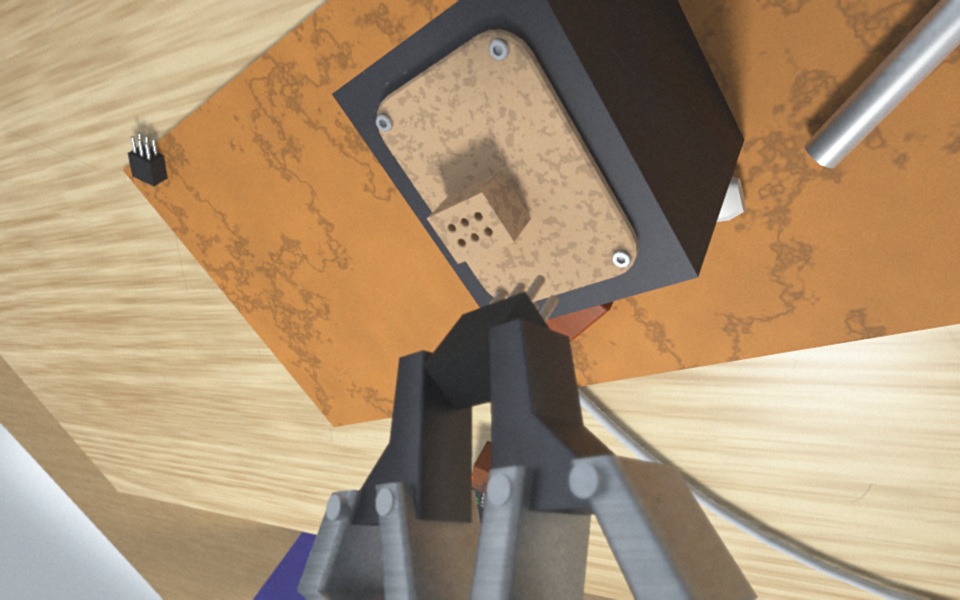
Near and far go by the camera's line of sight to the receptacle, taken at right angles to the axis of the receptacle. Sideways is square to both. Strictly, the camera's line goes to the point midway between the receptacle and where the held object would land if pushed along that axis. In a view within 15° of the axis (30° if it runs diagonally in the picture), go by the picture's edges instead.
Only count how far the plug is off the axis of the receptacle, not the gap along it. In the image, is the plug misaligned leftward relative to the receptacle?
No
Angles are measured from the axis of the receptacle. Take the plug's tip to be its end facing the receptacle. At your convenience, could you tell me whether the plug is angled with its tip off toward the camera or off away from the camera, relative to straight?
Away
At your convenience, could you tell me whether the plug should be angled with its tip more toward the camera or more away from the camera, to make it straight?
Toward
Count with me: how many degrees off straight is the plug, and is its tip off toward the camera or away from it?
2.2 degrees, away from the camera.
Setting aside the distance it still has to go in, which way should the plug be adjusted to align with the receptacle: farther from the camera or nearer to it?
Farther
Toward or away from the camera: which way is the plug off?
Toward the camera
